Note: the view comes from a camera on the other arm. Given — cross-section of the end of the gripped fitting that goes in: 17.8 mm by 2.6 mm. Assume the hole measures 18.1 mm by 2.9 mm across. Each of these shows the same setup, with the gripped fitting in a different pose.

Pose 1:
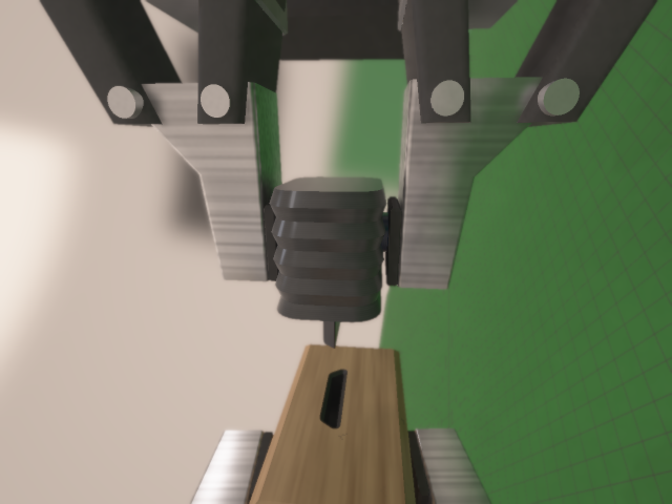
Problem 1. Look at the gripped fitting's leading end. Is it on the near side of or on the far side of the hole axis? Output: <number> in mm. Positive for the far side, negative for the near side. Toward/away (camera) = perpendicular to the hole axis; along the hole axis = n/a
0.0

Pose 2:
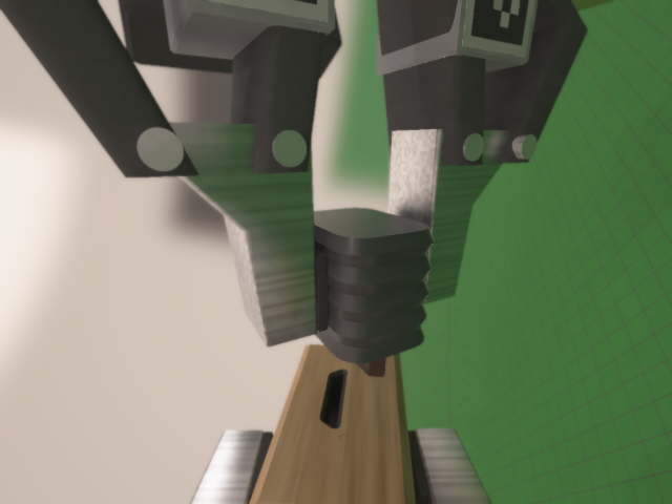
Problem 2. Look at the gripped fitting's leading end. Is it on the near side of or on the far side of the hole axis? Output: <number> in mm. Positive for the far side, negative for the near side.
-1.3

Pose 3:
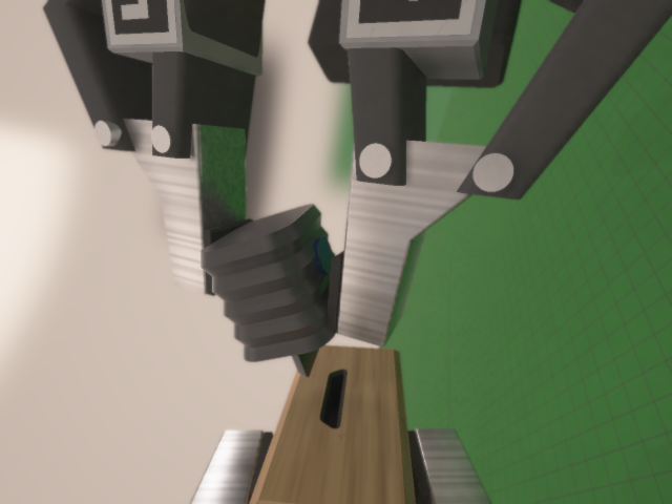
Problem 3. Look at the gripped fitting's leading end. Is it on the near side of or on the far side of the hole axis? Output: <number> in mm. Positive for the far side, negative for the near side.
0.2

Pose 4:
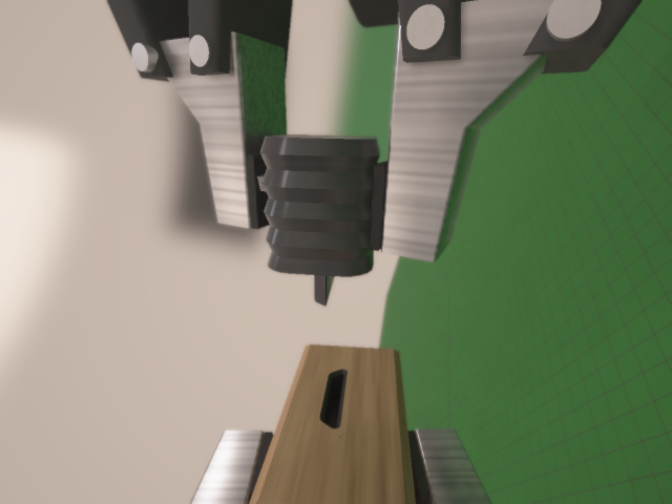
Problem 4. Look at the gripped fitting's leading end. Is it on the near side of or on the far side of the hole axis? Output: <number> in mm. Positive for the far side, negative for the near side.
2.4

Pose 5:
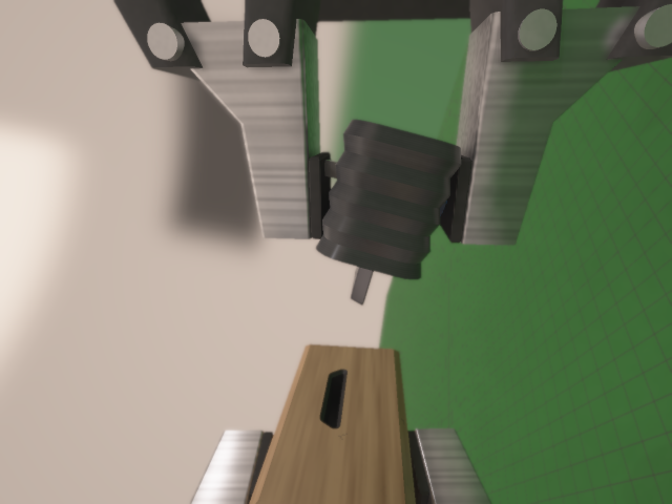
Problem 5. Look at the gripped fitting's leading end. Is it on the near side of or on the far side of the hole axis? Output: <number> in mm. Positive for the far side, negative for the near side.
0.3

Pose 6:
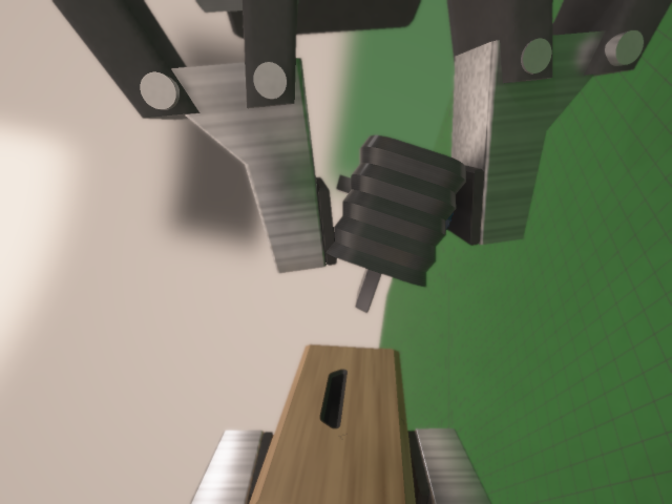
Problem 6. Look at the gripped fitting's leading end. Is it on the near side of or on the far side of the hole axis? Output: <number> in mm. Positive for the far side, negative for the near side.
0.2

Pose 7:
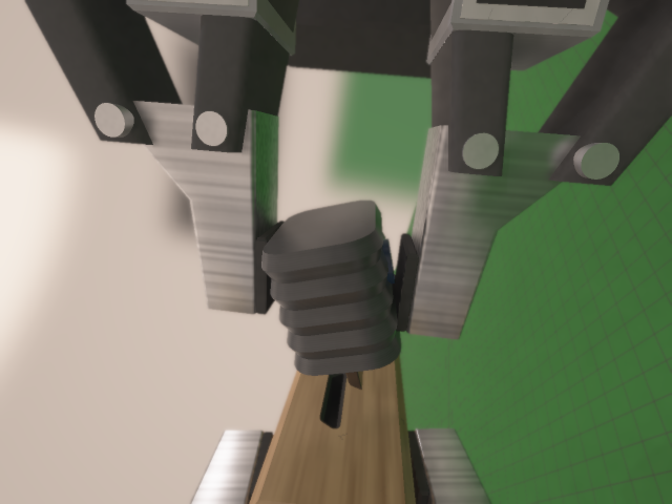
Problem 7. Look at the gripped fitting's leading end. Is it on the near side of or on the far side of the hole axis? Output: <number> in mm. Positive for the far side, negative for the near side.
-4.4

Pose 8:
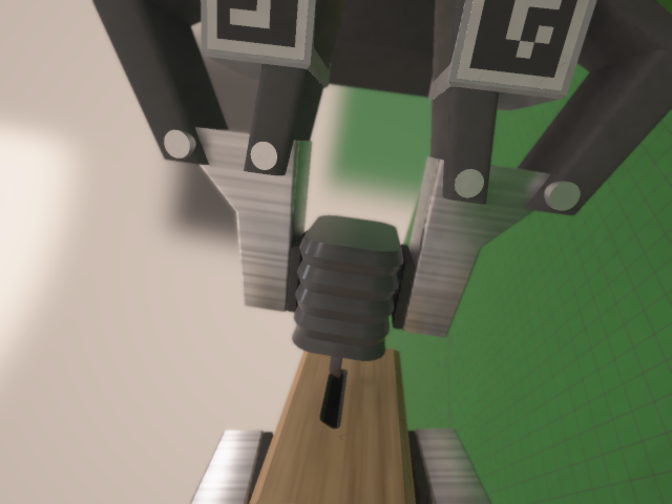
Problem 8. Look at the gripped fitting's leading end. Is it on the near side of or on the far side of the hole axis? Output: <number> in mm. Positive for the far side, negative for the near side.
4.0
